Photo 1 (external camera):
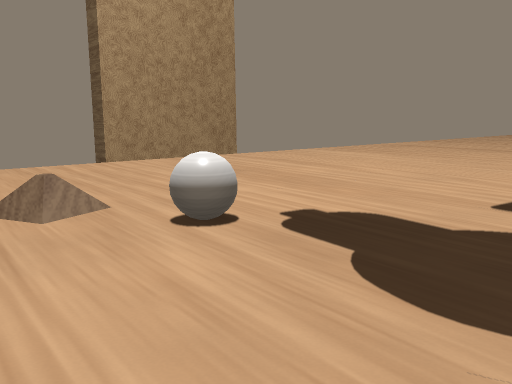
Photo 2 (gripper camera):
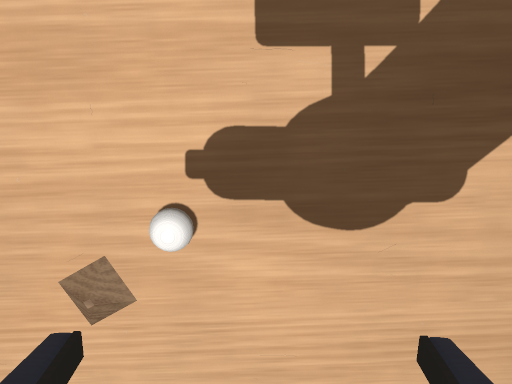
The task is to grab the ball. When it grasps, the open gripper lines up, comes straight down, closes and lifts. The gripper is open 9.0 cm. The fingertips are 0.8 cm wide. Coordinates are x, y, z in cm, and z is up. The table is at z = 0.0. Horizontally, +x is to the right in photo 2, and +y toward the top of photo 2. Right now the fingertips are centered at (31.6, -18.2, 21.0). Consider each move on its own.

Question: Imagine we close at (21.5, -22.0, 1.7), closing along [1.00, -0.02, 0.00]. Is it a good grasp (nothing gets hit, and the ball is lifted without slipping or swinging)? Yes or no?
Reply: No

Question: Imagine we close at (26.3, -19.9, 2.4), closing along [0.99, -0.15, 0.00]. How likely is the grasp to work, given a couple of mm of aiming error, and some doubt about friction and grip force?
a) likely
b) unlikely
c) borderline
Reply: b

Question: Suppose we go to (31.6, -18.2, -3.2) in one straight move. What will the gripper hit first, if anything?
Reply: The table
